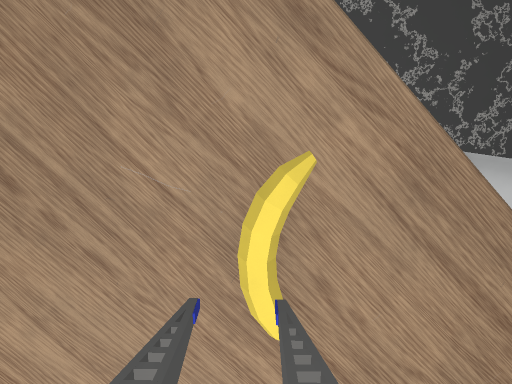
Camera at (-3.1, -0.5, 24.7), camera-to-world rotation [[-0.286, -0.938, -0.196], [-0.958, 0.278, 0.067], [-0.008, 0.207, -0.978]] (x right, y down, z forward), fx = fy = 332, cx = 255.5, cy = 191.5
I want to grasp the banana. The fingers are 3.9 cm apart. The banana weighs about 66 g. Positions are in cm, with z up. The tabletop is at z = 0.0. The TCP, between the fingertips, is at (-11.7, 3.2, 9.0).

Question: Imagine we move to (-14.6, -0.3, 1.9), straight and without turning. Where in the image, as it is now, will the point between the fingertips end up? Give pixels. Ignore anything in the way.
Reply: (299, 274)

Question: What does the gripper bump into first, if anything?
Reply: The banana

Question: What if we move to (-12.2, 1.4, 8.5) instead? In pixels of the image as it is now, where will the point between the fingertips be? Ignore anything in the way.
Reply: (271, 298)

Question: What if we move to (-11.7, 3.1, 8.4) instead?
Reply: (239, 297)

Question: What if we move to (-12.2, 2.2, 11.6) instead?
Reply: (258, 339)

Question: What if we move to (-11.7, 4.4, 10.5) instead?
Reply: (211, 326)
